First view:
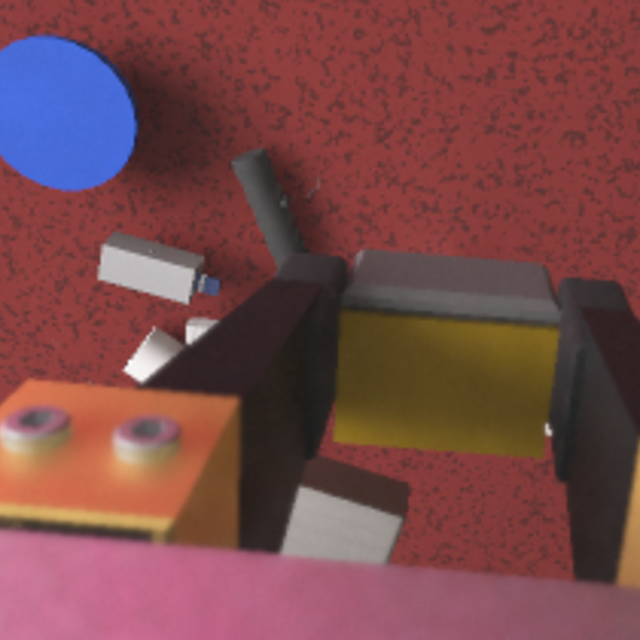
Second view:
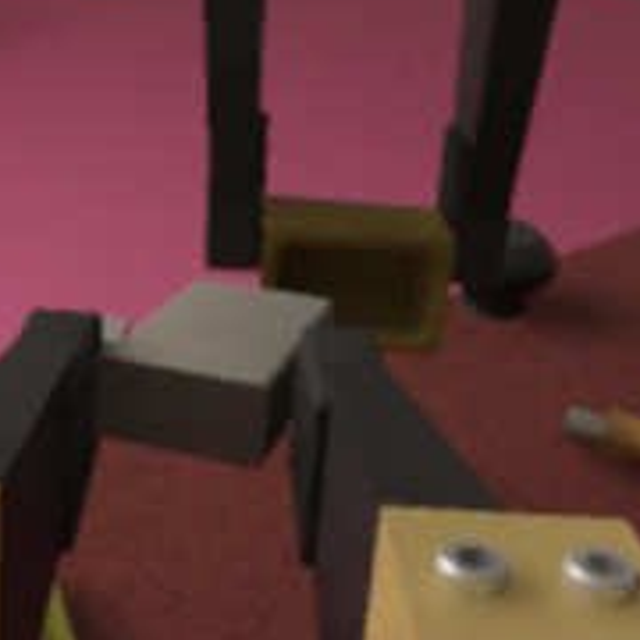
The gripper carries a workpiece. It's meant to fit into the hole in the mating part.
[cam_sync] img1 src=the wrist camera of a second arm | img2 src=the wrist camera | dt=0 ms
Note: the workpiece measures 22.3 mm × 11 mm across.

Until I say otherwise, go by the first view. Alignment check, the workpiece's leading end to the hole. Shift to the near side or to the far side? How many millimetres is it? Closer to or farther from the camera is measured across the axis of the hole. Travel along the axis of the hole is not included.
2.3 mm to the near side
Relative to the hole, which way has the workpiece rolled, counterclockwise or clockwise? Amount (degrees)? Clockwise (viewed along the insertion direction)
0°
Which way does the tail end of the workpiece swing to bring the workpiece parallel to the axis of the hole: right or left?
Right
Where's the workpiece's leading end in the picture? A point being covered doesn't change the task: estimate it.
(344, 480)
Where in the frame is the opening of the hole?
(440, 419)
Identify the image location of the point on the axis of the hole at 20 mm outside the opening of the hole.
(430, 528)
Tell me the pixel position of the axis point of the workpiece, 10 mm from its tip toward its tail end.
(326, 530)
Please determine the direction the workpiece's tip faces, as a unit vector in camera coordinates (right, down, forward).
[0.34, -0.91, -0.26]
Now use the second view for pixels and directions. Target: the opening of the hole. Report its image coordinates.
(353, 292)
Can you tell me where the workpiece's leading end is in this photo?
(261, 323)
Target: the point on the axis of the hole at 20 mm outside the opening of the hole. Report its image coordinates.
(361, 335)
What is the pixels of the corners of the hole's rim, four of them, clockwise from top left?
(280, 245), (435, 257), (425, 338), (273, 326)
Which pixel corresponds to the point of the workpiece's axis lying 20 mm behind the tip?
(220, 367)
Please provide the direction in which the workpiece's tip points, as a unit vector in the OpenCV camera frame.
[0.29, -0.23, 0.93]
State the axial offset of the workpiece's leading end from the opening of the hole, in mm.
13.5
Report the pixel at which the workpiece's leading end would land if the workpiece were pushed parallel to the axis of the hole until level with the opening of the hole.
(263, 295)
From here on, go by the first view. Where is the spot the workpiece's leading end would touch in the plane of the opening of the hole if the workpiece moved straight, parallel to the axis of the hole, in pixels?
(349, 406)
